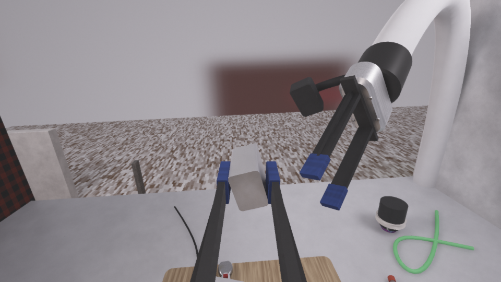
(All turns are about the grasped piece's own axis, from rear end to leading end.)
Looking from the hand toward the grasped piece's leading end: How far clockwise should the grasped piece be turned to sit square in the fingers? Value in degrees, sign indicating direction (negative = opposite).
+16
